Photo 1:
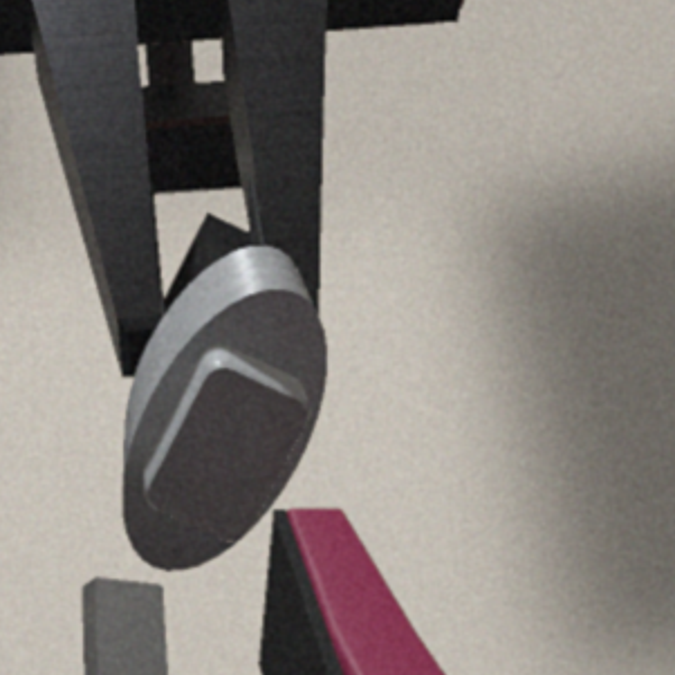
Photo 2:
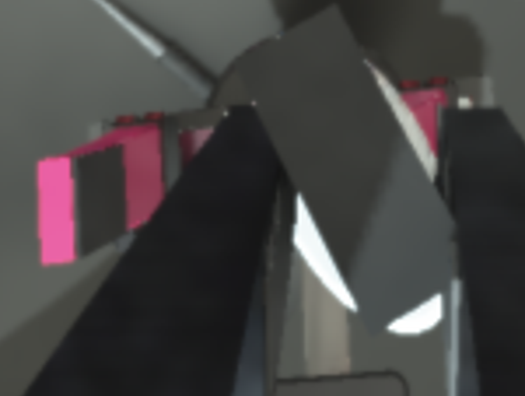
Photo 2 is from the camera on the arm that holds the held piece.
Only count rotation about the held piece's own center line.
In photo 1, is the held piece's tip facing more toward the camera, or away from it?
Toward
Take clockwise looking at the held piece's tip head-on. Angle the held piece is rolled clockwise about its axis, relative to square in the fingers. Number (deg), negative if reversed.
+29.9
